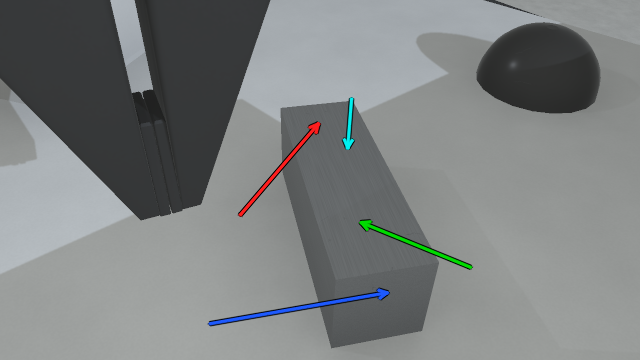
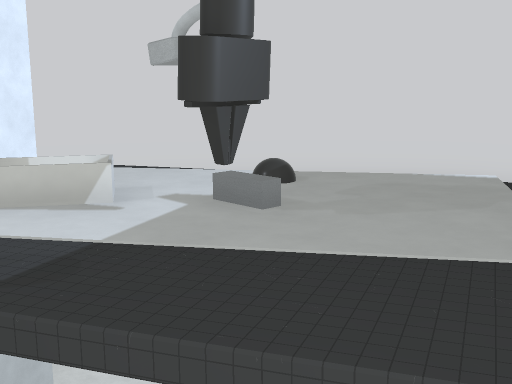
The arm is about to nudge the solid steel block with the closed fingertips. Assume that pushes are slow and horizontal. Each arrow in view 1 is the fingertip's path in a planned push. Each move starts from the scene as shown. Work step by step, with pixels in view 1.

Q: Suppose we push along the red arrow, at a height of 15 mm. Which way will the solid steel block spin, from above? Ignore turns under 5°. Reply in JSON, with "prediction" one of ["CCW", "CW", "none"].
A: Center of mass: [343, 207]
Path: [240, 214] to [318, 123]
Looking along the push, its line passes 29 mm left of the center of mass.
Pushing on the left turns it clockwise.
Answer: {"prediction": "CW"}

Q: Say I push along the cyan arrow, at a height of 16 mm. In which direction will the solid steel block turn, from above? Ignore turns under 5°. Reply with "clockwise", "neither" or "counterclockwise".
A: Center of mass: [343, 207]
Path: [351, 98] to [347, 147]
The line of the push goes through the center of mass.
That leaves almost no lever to turn it.
Answer: neither
